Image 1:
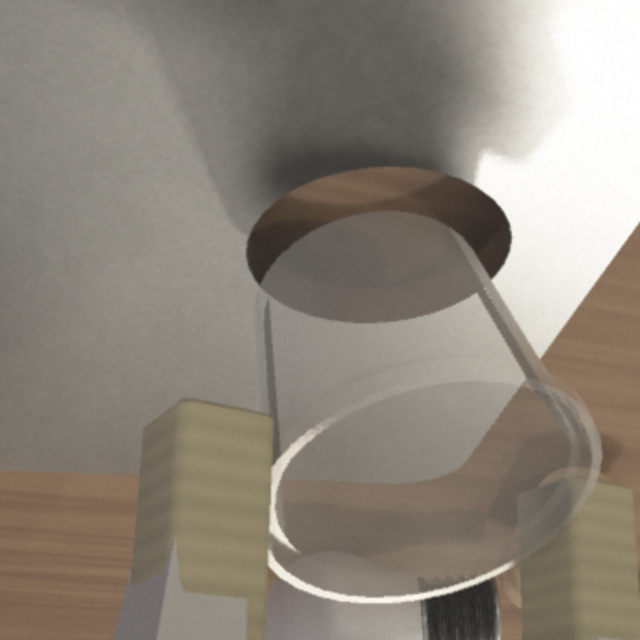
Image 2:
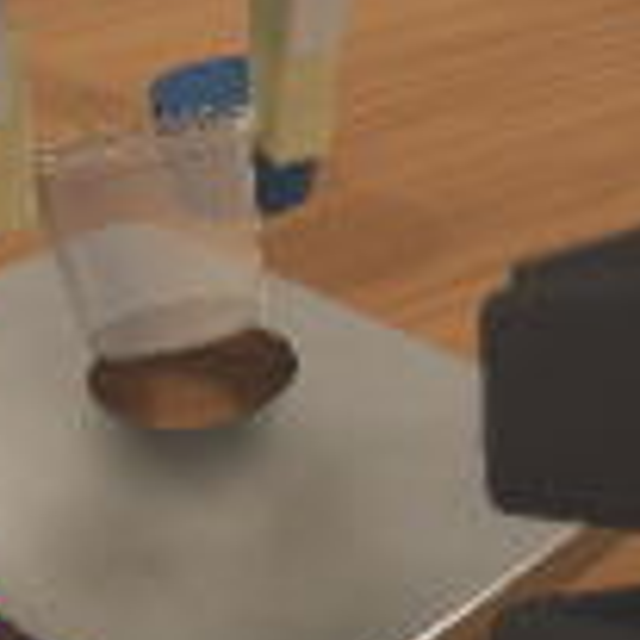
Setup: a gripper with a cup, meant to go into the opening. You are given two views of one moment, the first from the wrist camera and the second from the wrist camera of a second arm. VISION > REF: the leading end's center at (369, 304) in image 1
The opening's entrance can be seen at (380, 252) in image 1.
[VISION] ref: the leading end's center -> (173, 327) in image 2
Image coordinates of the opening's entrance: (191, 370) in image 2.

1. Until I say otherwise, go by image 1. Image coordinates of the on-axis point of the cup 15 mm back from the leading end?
(399, 400)
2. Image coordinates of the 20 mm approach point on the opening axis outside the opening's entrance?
(393, 402)
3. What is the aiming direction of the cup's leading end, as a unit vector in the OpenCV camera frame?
[-0.23, -0.72, 0.65]
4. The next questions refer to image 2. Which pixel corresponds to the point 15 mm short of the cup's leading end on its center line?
(153, 226)
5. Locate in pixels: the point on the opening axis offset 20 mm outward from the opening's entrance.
(179, 247)
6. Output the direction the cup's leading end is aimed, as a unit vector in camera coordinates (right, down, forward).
[0.16, 0.94, 0.30]
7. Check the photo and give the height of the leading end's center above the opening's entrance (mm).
7.8
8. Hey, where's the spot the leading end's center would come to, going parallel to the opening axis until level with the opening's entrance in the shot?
(178, 373)
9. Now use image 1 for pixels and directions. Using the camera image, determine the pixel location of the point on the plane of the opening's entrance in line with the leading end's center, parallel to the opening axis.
(364, 248)
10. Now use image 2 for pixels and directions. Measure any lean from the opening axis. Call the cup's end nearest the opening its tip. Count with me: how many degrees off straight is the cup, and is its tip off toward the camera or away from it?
16 degrees, toward the camera.
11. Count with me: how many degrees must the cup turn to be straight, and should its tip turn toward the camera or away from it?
16 degrees, away from the camera.
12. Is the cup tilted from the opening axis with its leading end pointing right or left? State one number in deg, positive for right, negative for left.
6
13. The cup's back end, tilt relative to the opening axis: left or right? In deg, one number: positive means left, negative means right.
6
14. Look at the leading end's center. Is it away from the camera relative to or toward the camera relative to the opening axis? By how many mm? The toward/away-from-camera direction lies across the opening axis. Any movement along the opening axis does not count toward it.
0.7 mm toward
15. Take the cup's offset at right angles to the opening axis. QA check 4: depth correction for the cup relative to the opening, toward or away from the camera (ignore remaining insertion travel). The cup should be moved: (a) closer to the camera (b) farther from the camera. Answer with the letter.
b
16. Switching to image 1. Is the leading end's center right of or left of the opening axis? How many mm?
1.7 mm left
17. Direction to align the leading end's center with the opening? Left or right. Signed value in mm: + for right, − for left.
1.7
